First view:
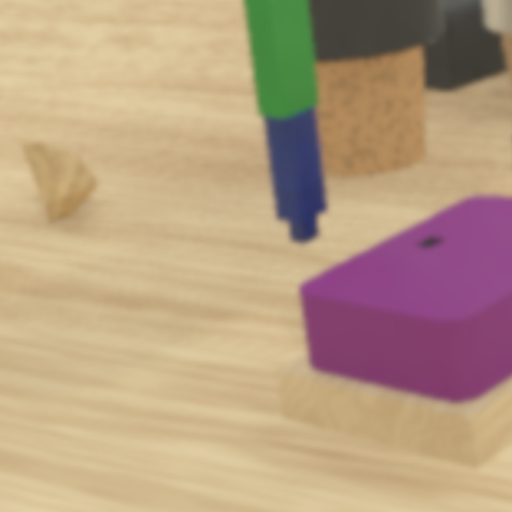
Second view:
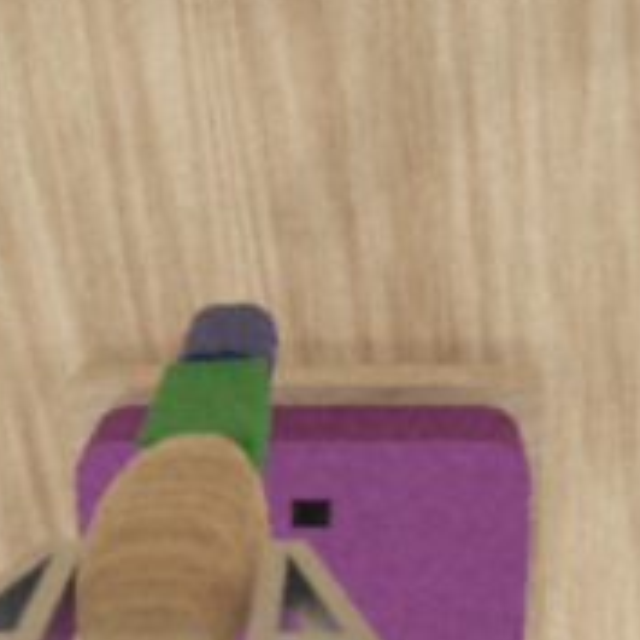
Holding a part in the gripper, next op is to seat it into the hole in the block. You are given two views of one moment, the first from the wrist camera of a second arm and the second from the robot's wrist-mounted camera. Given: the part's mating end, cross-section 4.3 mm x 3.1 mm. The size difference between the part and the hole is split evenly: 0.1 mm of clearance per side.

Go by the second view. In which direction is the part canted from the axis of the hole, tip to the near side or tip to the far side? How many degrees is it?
near side, 0.3°

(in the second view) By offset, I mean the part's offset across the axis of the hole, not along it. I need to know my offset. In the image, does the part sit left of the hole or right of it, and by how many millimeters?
Left of it, 11.9 mm

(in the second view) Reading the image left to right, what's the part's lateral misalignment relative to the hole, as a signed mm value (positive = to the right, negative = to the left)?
-11.9 mm

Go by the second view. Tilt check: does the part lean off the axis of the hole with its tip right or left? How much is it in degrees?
left, 0.8°

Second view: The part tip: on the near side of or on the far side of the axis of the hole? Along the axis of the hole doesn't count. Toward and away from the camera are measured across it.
near side

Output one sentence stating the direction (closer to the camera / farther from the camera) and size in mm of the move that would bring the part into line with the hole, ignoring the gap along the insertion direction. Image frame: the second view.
Move it 19.4 mm farther from the camera.

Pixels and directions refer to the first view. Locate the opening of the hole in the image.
x=430, y=242

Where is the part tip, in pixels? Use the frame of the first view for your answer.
x=305, y=239

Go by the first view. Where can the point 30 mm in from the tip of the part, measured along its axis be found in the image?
x=284, y=69

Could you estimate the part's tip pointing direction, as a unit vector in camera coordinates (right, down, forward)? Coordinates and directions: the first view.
[0.08, 0.94, 0.33]

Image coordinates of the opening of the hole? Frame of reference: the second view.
x=311, y=513

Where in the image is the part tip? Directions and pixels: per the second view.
x=236, y=326

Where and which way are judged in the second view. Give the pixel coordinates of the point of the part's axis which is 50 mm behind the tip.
x=192, y=491

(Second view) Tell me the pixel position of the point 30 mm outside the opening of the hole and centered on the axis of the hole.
x=298, y=626

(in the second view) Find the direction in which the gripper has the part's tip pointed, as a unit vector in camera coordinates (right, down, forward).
[-0.01, -0.42, 0.91]

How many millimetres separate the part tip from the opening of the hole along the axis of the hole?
0.2 mm

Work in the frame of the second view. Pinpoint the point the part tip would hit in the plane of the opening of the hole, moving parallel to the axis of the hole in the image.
x=236, y=325

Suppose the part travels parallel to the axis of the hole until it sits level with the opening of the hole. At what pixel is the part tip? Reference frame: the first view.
x=305, y=240
